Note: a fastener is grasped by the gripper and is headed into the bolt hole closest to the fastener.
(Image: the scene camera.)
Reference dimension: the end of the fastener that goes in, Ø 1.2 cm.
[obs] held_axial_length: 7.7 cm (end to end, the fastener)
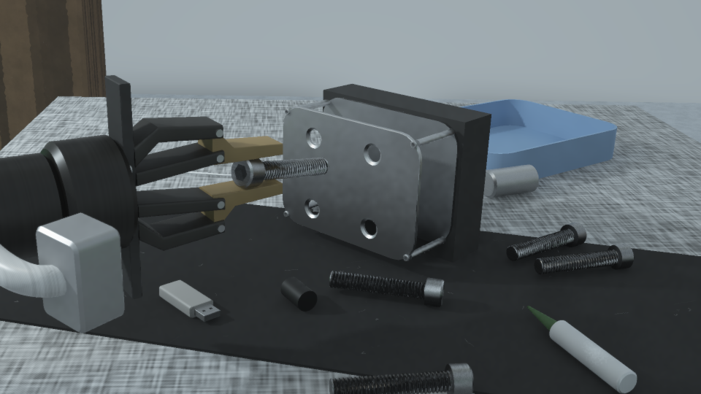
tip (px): (322, 166)
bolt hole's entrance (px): (372, 154)
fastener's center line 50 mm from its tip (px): (271, 170)
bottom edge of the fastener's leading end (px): (324, 174)
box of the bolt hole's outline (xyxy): [365, 145, 379, 162]
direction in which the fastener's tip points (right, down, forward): [0.61, -0.08, 0.79]
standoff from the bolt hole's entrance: 46.1 mm

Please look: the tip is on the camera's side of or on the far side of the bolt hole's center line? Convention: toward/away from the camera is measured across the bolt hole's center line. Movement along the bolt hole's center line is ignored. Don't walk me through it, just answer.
far side

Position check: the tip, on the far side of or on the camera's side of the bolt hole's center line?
far side

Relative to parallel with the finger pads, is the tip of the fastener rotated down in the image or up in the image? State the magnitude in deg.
down, 10.1°

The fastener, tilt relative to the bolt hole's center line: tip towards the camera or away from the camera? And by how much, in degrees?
away, 6.1°

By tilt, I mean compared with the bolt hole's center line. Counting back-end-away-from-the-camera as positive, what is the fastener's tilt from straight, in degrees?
-6.1 degrees

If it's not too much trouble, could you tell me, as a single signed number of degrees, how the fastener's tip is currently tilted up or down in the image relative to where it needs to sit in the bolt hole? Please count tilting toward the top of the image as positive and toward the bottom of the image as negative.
-8.2°
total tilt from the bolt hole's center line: 10.2°
